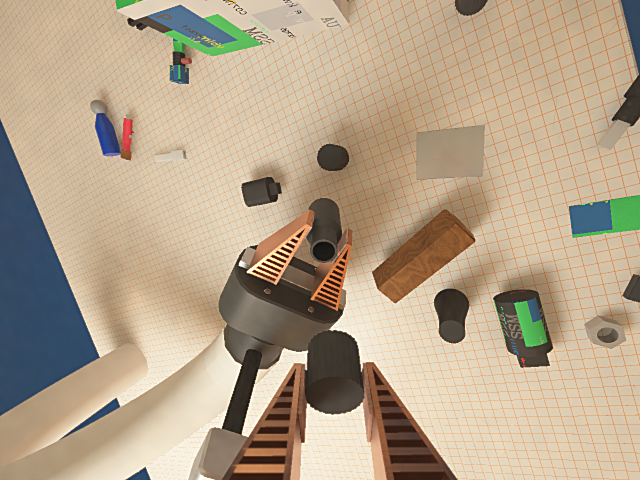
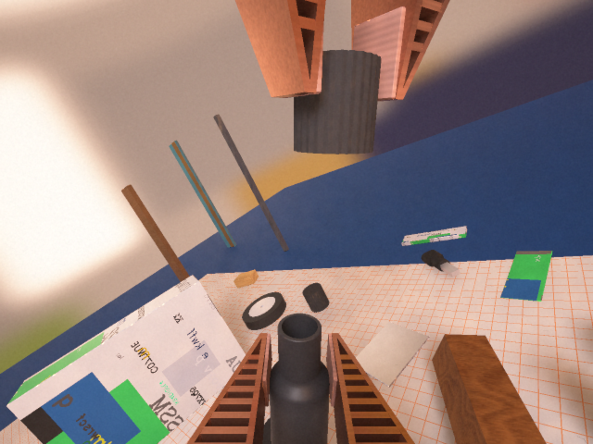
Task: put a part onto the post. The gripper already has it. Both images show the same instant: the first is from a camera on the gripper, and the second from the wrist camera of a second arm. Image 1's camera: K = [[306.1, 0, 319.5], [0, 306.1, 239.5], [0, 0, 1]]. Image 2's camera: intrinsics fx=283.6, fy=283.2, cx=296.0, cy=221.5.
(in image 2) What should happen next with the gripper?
Move the part 9.8 mm left and 8.1 mm farther from the camera. Then guide it straight on.
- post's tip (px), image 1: (323, 251)
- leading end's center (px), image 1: (333, 348)
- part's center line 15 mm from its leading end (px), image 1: (334, 378)
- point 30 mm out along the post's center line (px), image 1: (323, 278)
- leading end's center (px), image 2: (332, 150)
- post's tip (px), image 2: (299, 326)
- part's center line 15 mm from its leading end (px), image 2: (335, 93)
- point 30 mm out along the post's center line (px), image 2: (299, 255)
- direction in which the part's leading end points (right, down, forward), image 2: [-0.01, 0.95, 0.32]
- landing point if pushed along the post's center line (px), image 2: (325, 341)
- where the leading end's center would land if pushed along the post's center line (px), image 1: (330, 267)
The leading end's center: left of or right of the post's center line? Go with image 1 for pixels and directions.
right
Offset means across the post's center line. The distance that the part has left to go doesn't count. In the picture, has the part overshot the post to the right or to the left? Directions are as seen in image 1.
It has overshot to the right.
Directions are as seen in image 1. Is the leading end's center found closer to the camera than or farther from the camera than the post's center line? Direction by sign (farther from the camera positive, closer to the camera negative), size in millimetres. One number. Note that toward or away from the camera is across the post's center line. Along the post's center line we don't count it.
+12.1
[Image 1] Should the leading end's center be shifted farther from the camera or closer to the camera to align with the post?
closer
